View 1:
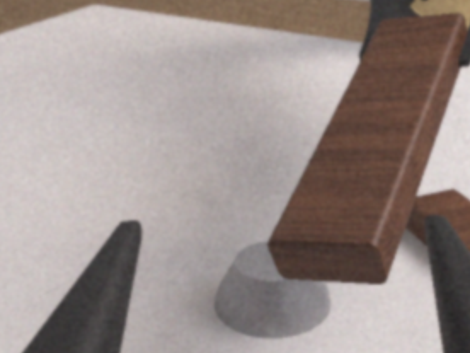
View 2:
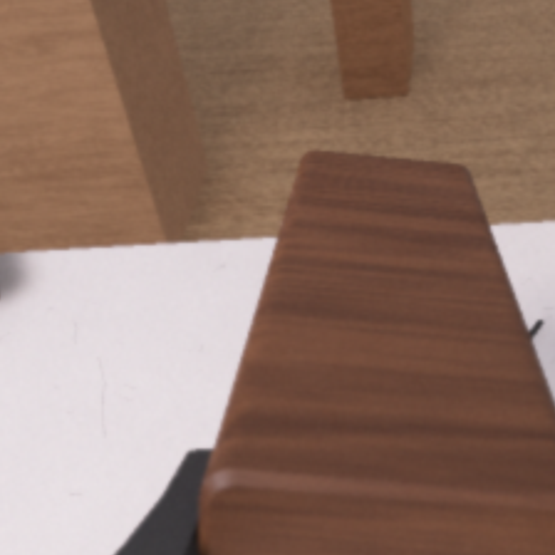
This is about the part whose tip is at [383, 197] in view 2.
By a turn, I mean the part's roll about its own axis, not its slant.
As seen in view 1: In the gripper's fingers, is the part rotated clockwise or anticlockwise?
anticlockwise
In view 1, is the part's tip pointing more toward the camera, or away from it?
toward
